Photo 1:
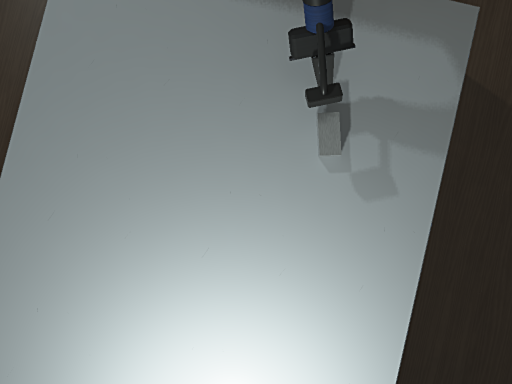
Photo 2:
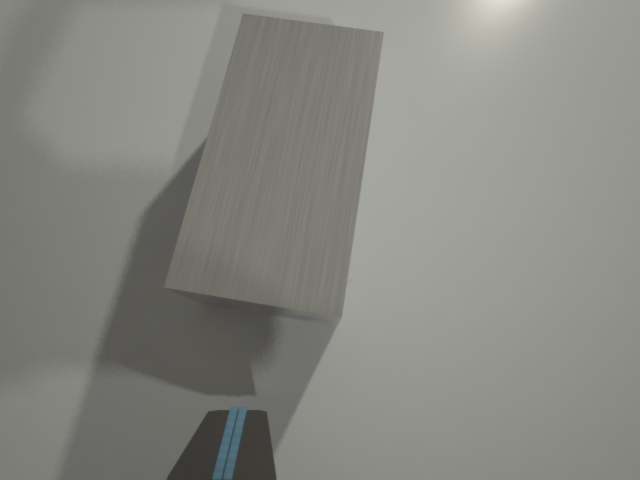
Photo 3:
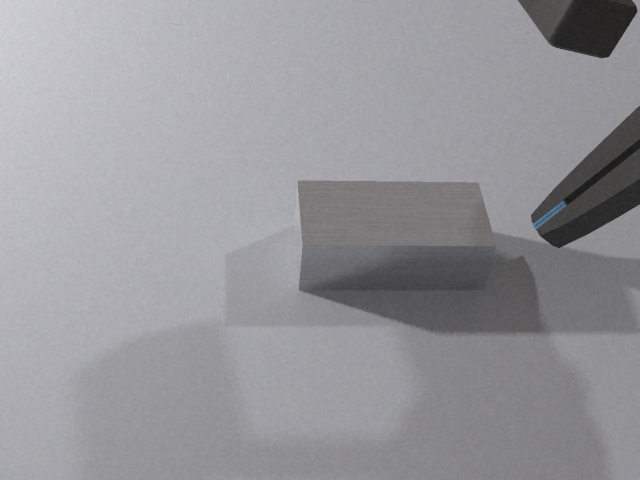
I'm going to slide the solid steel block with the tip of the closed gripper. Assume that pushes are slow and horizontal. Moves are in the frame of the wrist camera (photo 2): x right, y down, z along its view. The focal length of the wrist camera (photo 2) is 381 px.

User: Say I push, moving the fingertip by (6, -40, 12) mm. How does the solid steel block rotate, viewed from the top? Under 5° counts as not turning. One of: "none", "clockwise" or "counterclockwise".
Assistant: none

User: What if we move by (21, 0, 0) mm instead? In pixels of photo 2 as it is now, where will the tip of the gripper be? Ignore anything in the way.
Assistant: (326, 426)
